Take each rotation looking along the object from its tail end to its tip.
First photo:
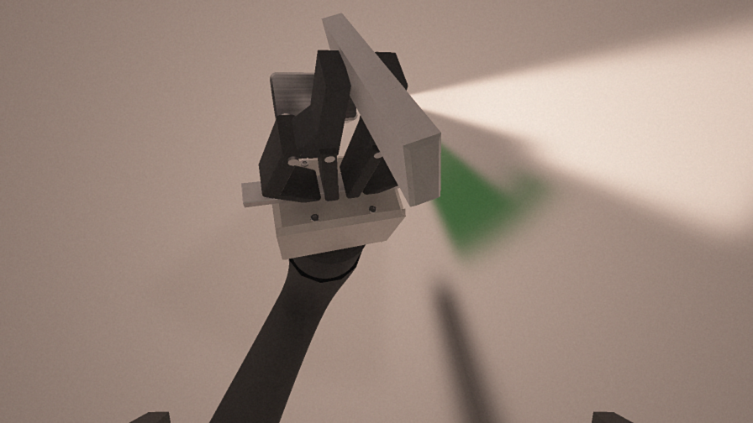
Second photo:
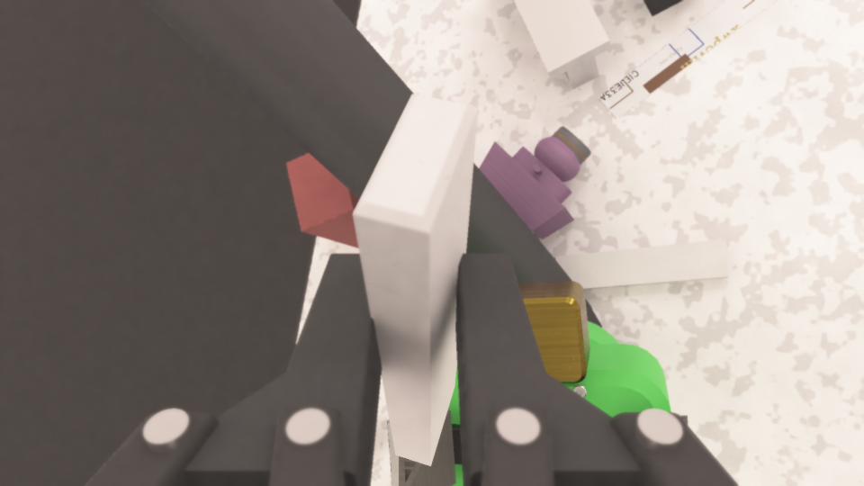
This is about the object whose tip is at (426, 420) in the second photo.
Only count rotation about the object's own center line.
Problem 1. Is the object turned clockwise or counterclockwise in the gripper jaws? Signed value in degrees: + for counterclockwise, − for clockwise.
-17

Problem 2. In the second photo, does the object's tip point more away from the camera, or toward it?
away

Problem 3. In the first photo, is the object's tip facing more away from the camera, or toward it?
toward
